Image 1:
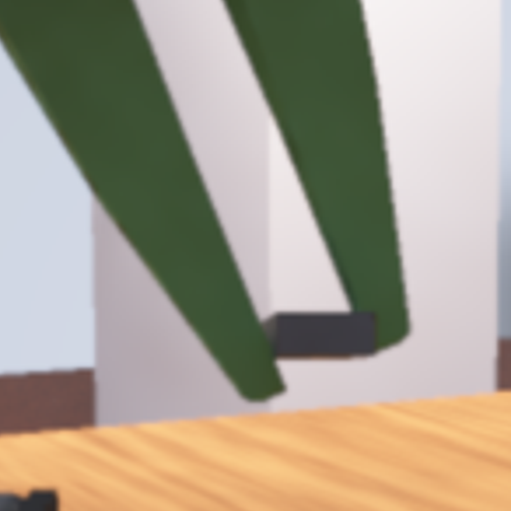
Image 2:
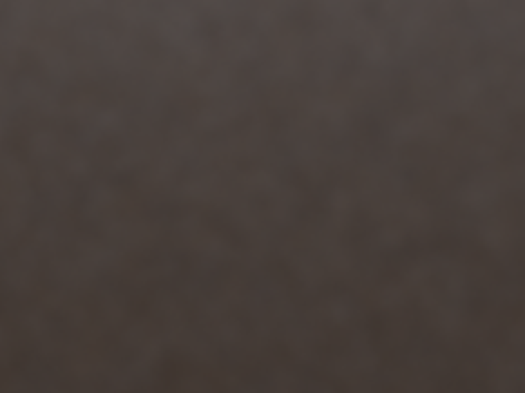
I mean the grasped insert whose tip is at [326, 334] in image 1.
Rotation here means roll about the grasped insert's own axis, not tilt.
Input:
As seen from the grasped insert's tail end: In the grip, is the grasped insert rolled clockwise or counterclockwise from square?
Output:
counterclockwise
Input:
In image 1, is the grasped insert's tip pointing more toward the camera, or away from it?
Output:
toward
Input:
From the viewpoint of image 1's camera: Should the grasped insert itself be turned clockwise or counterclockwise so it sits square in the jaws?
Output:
counterclockwise
